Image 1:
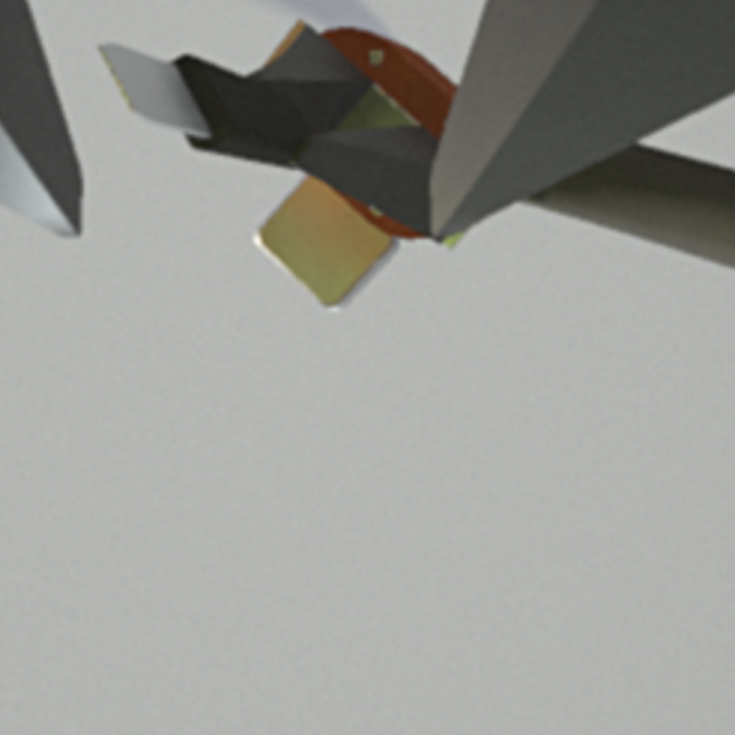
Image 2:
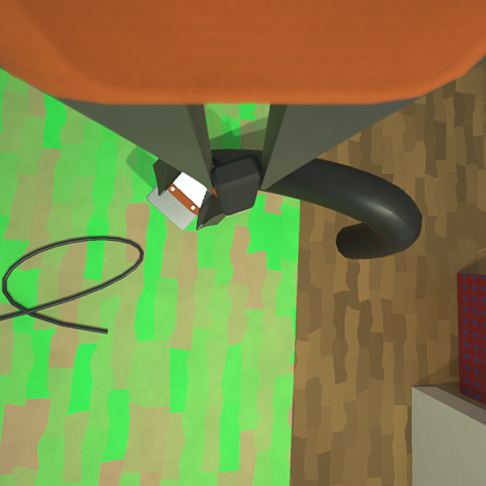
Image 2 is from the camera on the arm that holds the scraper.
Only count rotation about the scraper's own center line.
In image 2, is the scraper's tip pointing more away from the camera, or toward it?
away

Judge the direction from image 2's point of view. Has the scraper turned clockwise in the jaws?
no
